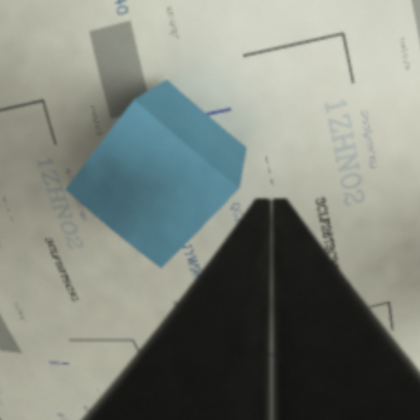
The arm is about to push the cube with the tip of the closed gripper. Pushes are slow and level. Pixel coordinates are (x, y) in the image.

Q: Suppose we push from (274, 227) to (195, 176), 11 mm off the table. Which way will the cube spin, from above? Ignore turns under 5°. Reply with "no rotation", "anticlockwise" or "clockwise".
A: no rotation

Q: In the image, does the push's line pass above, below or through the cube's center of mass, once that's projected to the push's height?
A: Through it

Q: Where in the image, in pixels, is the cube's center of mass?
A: (162, 168)

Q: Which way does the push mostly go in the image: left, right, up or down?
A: left
